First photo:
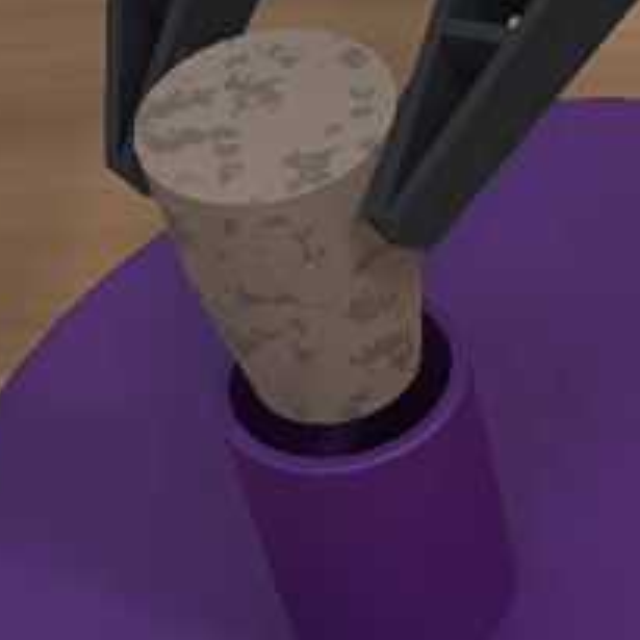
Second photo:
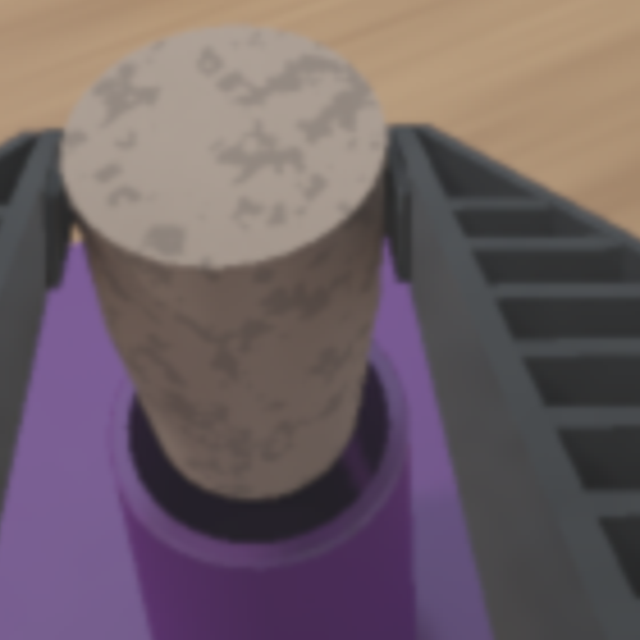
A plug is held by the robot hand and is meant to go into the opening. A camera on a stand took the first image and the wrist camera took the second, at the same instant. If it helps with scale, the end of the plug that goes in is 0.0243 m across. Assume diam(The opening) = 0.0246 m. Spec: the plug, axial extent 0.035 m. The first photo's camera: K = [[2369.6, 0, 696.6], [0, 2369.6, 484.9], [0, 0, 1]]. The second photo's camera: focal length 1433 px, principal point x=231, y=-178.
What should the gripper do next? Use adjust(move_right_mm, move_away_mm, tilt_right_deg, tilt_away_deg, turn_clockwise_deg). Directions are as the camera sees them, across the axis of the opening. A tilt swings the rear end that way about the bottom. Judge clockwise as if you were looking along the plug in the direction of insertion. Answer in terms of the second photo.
adjust(0.0, 0.0, 0, 0, 0)
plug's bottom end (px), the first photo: x=336, y=359
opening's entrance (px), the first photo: x=340, y=373
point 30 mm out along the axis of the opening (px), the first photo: x=281, y=167
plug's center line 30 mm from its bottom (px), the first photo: x=276, y=150
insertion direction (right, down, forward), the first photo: [0.08, 0.64, 0.76]
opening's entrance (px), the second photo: x=257, y=416
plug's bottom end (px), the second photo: x=255, y=402
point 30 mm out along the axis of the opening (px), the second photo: x=229, y=195
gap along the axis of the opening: 2.1 mm
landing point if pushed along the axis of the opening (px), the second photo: x=257, y=416
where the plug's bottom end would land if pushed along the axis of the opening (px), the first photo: x=340, y=373
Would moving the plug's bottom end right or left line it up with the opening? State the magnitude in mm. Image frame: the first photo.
0.0 mm
